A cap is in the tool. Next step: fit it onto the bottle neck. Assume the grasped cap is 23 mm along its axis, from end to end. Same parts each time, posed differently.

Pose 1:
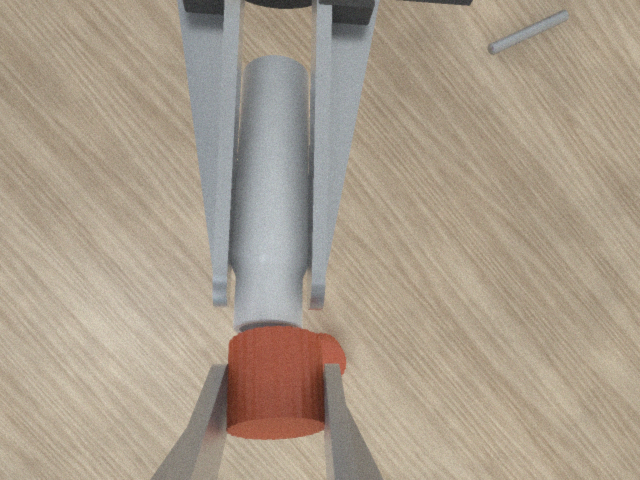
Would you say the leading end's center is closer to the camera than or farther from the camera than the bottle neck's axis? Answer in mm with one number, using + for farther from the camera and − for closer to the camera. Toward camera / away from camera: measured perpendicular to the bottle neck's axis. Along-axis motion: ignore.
-5
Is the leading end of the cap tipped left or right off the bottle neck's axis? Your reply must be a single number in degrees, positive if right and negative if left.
-2
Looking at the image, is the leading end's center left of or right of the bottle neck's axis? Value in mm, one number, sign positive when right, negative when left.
2
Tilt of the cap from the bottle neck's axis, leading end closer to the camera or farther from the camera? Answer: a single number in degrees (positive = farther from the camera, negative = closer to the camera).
8
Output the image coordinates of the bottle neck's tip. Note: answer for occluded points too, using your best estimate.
[267, 329]

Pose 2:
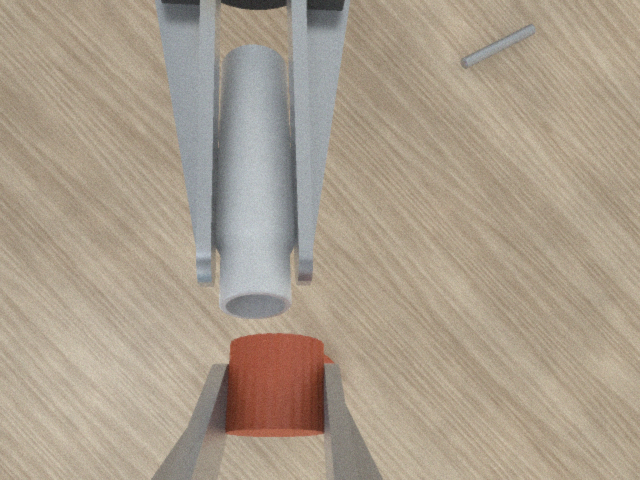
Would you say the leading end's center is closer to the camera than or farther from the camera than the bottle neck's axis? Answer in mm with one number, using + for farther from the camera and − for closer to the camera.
4
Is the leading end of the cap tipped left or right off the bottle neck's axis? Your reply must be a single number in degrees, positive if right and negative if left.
3
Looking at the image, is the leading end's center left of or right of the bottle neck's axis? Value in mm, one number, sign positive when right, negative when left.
6
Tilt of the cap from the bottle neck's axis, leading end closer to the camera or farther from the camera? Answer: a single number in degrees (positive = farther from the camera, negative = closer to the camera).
-6
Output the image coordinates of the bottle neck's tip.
[255, 306]

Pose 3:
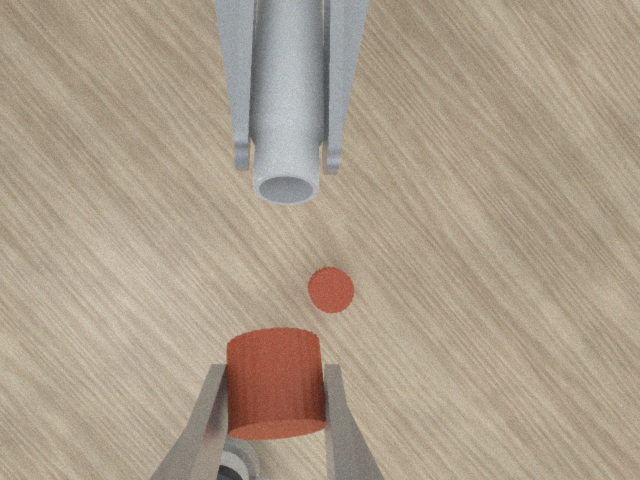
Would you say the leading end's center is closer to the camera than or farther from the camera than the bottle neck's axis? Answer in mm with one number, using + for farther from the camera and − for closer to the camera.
5
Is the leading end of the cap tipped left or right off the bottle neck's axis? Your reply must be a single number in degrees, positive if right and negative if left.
-5
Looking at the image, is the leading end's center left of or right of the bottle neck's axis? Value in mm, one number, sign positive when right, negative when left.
-3
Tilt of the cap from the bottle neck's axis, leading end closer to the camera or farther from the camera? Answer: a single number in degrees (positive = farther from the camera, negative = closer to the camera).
6
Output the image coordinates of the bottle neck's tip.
[286, 190]

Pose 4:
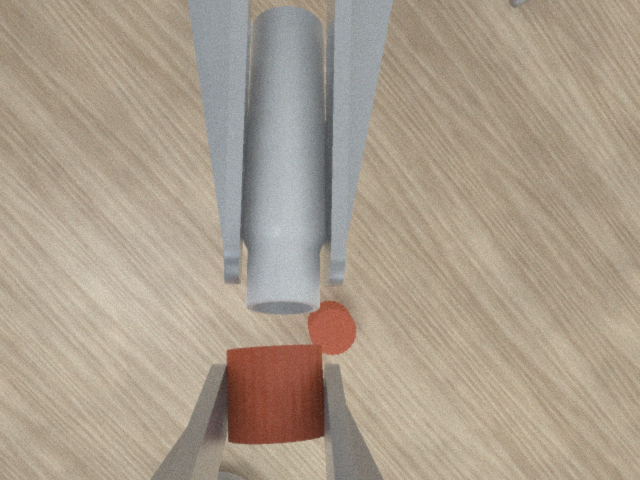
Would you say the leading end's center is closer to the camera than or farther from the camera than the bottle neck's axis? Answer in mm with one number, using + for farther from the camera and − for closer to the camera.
5
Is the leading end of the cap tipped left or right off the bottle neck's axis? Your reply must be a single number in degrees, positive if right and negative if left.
-3
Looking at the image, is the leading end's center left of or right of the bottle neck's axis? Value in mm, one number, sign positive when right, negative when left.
-2
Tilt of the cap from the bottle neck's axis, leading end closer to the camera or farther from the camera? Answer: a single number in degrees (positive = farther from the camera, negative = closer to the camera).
-5
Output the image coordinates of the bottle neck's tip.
[282, 308]
